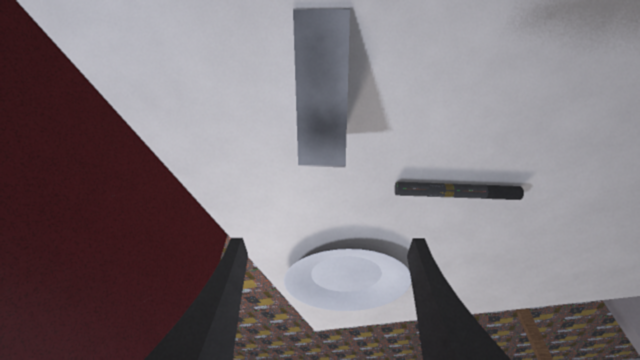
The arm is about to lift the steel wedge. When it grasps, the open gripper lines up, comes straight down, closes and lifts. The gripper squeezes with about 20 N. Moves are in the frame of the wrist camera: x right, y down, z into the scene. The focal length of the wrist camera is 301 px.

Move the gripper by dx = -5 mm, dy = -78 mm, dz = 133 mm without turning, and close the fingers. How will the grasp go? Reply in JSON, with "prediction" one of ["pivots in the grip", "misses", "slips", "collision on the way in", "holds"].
{"prediction": "holds"}

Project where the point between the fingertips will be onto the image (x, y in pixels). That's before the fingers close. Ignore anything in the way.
[317, 117]
